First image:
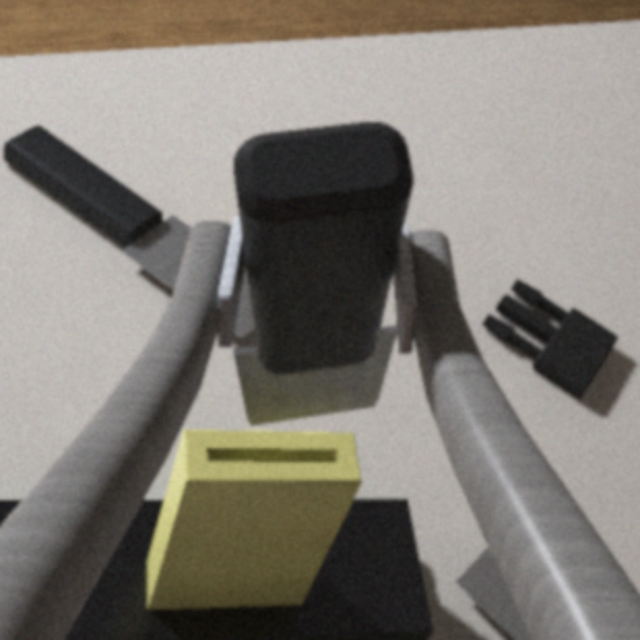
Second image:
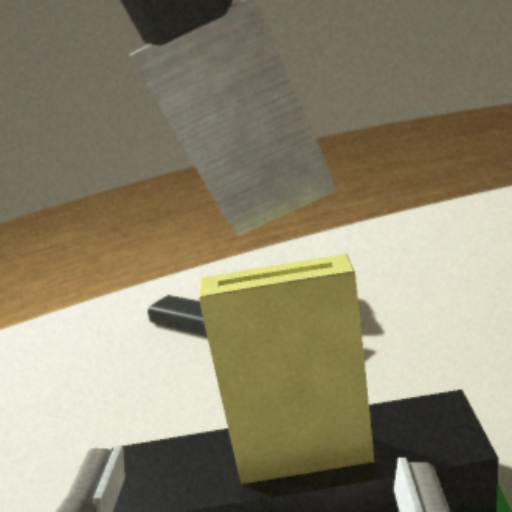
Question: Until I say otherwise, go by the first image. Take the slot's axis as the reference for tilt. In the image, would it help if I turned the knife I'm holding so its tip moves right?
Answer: No

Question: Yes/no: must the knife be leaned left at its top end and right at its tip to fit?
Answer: no

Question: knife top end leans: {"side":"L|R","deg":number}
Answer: {"side":"L","deg":4.8}

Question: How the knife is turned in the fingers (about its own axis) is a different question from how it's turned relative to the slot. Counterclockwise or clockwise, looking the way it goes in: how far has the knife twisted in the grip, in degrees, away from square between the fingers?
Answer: counterclockwise, 10.6 degrees

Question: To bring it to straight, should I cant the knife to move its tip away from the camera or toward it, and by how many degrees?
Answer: Tip toward the camera, 25.0°

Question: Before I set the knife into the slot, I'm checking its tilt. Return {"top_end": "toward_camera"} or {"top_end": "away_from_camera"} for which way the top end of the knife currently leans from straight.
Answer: {"top_end": "toward_camera"}

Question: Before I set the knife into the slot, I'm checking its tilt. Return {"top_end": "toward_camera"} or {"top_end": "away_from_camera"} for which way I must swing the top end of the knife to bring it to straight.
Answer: {"top_end": "away_from_camera"}

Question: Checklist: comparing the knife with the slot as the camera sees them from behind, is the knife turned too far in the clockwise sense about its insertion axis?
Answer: No

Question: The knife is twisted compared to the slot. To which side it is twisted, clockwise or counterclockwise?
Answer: Counterclockwise

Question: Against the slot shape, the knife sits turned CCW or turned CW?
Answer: CCW

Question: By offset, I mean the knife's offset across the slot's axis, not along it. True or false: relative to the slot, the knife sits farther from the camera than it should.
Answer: True

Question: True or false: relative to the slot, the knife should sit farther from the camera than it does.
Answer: False

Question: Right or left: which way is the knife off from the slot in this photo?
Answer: It's off to the right.
